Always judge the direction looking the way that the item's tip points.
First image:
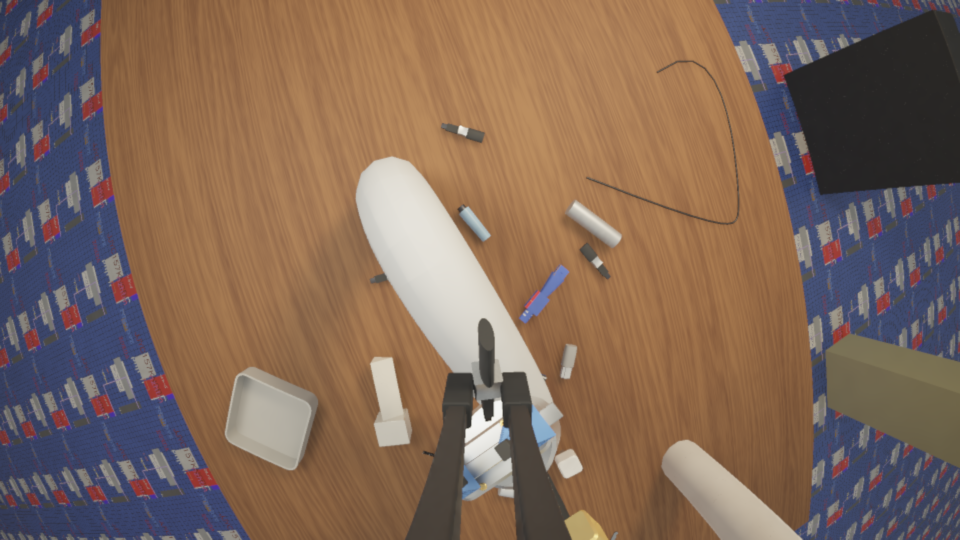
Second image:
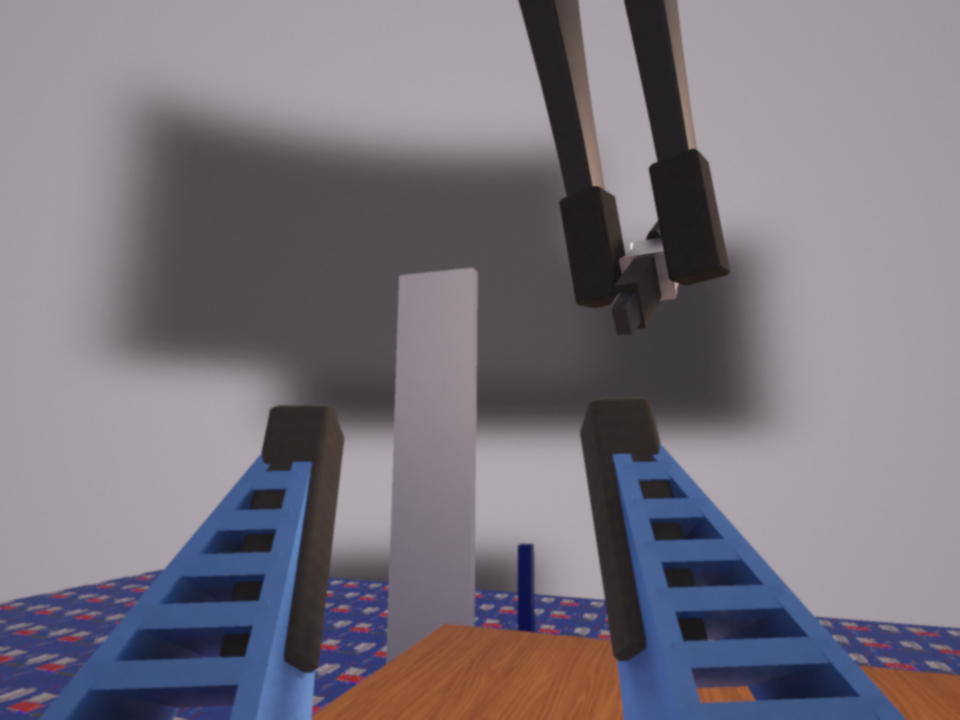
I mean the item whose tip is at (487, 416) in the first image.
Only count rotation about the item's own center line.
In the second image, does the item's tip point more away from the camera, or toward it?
Toward

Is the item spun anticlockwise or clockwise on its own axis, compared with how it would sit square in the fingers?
Anticlockwise
